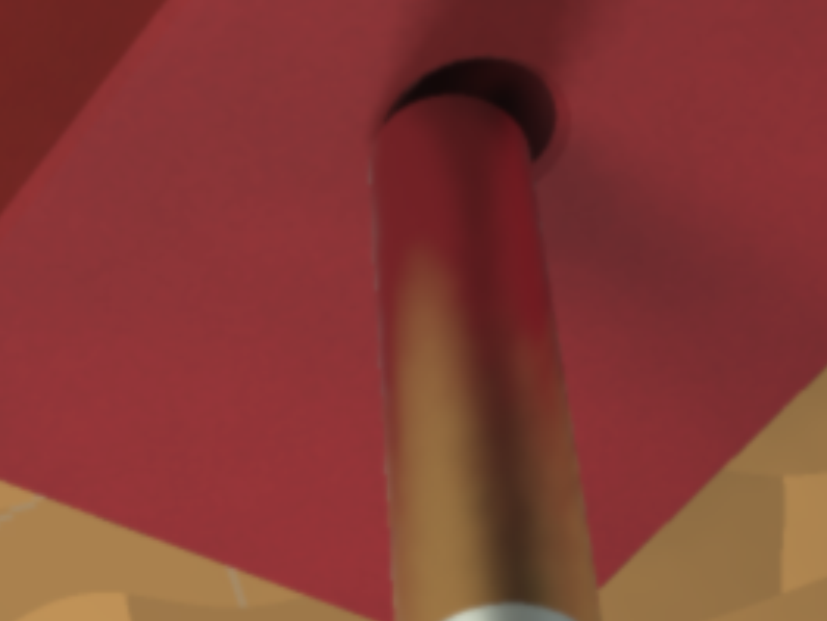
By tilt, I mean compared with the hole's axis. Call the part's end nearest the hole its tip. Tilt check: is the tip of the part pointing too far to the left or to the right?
right
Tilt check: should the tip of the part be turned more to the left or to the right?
left
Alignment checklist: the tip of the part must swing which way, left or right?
left
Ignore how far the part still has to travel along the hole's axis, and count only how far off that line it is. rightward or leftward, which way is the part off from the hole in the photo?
leftward
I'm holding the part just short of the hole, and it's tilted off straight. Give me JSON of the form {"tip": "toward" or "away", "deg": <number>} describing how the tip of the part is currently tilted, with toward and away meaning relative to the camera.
{"tip": "away", "deg": 9}
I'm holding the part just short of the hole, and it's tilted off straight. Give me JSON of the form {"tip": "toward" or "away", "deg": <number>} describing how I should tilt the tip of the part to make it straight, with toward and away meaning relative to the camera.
{"tip": "toward", "deg": 9}
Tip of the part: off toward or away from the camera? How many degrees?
Away, 9°
